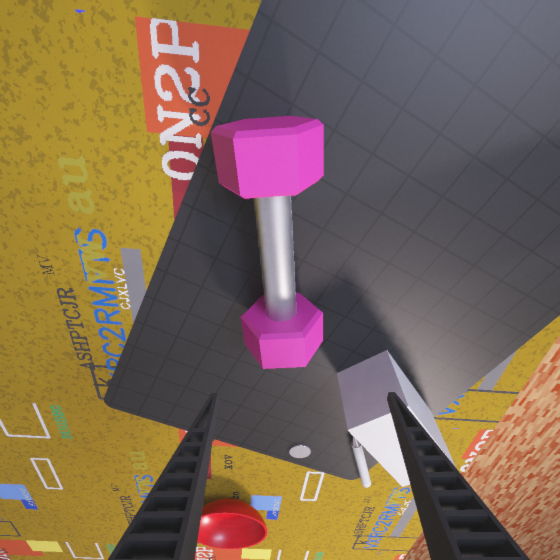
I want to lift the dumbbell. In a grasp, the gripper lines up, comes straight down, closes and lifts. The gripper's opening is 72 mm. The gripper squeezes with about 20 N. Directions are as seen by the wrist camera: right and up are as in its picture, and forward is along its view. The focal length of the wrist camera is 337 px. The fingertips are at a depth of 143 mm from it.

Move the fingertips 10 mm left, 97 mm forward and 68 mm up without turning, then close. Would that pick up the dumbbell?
Yes
